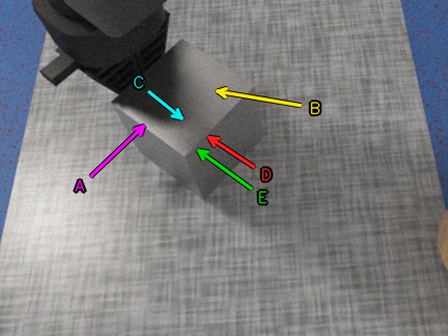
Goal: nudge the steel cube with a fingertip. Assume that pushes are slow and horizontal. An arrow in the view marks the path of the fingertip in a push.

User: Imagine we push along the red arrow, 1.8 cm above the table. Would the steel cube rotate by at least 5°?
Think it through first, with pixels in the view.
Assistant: The push goes from [253, 166] to [209, 137].
In the view, it goes mostly left.
The center of mass is at [193, 120]. Projected to the push's height, it's at [196, 129].
The push's line passes through the center of mass.
Pushing left, through the center of mass, slides it with almost no turn.
Answer: No
